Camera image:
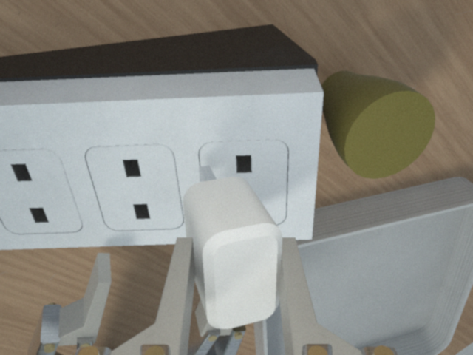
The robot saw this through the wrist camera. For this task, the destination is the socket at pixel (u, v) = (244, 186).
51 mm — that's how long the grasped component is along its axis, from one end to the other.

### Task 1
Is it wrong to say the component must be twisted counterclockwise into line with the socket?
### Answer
No
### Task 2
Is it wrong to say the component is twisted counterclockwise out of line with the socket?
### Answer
Yes
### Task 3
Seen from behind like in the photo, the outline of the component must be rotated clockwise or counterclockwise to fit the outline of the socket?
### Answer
counterclockwise
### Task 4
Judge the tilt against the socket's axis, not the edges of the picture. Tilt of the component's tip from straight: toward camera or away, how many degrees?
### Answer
Away, 7°
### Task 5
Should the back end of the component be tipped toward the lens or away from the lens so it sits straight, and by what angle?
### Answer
Away from the lens, 7°
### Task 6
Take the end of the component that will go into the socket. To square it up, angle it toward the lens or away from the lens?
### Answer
Toward the lens
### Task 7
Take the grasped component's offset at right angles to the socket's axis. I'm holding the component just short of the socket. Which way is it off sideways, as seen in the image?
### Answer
Left.
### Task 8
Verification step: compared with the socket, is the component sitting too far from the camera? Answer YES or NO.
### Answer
YES
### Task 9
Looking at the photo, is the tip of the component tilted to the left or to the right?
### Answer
To the left.
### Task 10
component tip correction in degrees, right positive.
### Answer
17
